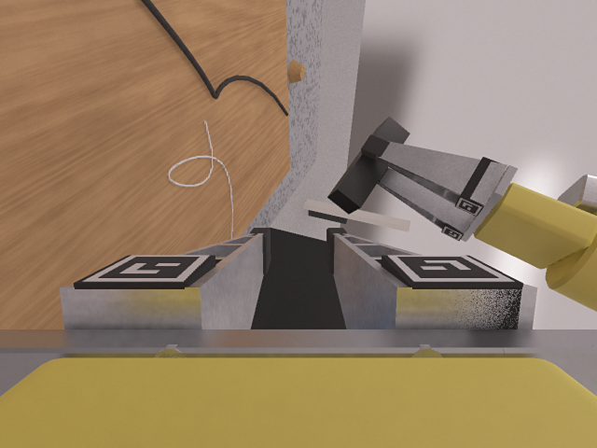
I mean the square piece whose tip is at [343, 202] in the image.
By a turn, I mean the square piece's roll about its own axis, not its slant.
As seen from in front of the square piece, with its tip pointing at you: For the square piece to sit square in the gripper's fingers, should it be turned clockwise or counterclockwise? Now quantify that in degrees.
counterclockwise, 28°
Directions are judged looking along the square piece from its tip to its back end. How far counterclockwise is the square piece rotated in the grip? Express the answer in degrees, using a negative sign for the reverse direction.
-28
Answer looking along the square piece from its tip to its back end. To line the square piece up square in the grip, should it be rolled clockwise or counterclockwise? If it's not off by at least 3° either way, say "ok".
counterclockwise
